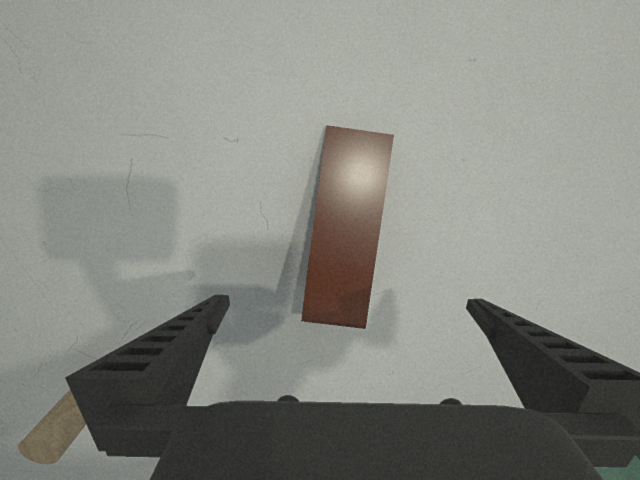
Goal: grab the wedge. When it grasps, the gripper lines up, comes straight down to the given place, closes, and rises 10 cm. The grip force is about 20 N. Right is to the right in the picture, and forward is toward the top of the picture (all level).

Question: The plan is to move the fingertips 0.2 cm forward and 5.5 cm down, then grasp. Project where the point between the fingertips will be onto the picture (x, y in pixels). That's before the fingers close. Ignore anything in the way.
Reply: [341, 242]

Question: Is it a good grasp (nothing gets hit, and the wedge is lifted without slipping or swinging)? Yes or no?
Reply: Yes

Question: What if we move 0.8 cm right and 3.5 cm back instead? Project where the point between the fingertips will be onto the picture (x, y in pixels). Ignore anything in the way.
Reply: [362, 366]

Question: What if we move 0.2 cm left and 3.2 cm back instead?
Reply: [339, 361]
